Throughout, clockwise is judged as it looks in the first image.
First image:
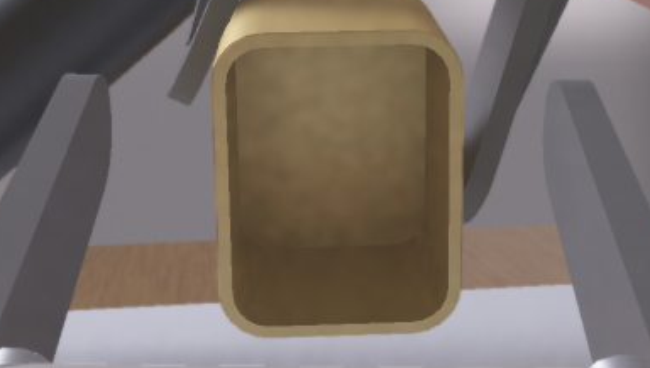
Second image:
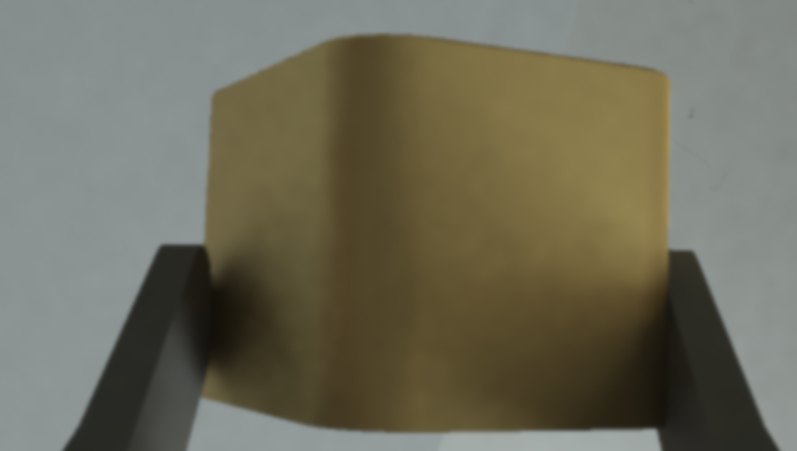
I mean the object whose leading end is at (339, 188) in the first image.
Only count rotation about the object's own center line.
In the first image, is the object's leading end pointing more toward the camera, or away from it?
toward

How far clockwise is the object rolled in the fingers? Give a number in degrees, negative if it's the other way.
-26.7

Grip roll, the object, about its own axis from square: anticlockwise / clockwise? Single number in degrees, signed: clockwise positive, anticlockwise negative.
-26.7
